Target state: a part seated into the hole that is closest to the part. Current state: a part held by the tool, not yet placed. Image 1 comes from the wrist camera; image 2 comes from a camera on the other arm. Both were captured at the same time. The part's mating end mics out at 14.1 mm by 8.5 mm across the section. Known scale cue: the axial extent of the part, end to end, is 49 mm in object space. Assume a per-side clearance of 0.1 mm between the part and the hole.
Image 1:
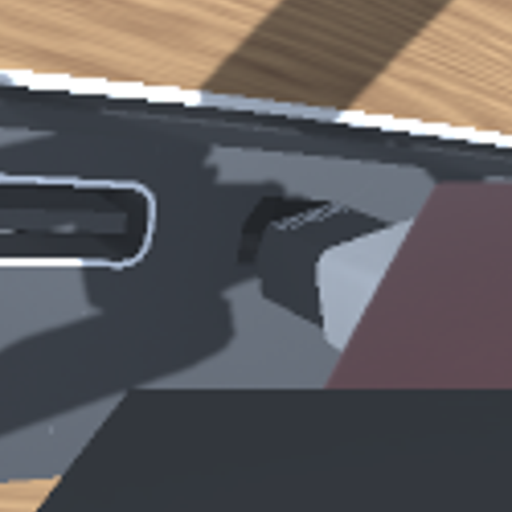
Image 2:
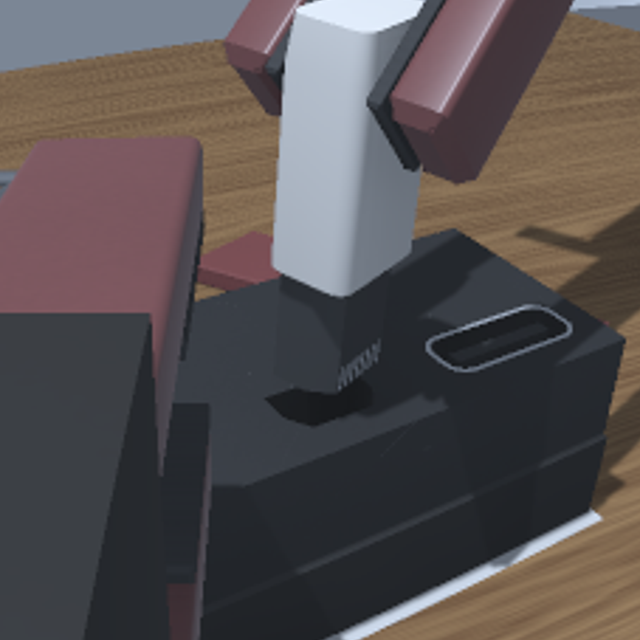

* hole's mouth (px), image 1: (290, 232)
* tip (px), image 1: (304, 245)
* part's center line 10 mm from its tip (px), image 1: (349, 265)
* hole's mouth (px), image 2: (325, 399)
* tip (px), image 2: (331, 365)
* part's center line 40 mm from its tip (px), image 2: (359, 83)
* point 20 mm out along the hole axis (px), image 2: (335, 268)
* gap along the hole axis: 4.9 mm
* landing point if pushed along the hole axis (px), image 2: (329, 396)
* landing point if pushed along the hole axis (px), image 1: (284, 235)

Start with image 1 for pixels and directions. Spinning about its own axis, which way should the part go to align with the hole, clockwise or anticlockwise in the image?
It should go clockwise.

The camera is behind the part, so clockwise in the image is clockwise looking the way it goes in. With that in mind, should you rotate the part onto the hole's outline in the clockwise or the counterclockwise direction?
Rotate it in the clockwise direction.
